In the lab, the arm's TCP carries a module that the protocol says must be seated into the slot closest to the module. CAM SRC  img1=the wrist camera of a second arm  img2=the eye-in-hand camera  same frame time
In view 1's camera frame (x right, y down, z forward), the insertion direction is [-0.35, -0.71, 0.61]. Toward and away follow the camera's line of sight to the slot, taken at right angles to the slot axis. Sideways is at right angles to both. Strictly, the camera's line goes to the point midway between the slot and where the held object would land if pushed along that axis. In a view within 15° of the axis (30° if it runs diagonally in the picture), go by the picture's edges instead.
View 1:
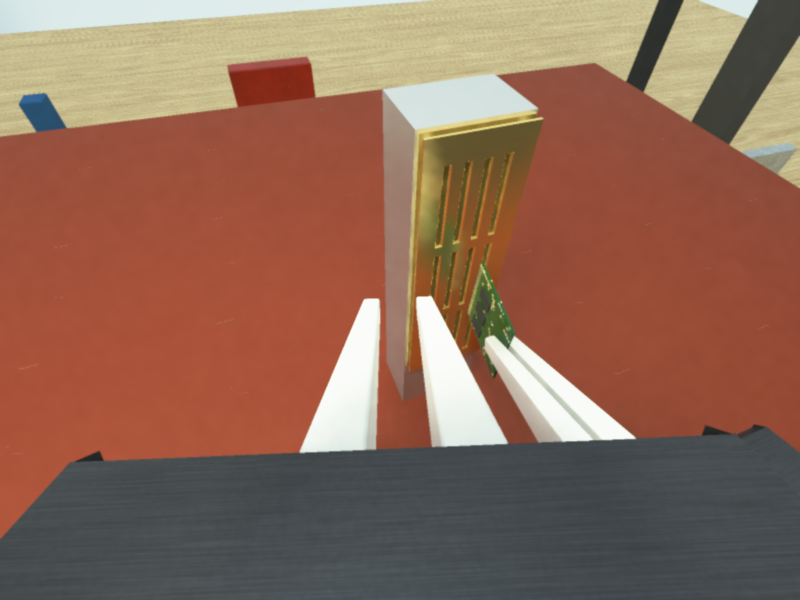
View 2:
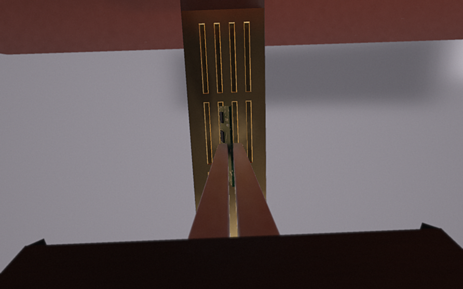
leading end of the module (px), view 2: (221, 137)
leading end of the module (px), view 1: (474, 289)
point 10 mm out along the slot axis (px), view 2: (221, 135)
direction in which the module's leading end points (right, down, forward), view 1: [-0.21, -0.78, 0.59]
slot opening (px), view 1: (466, 278)
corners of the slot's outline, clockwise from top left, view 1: (469, 249), (474, 247), (463, 303), (459, 304)
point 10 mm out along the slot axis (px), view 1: (473, 288)
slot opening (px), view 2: (221, 133)
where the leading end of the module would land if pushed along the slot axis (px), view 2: (222, 135)
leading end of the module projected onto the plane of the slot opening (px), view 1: (466, 276)
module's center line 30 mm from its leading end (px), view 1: (490, 327)
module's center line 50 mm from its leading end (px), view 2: (231, 147)
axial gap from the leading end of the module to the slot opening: 12 mm
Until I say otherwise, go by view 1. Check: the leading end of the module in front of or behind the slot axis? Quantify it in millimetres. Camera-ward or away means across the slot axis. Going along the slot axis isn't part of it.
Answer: in front, 1 mm
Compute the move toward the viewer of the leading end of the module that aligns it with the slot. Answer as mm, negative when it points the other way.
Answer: -1
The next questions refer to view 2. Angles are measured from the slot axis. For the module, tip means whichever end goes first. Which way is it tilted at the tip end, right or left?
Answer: left
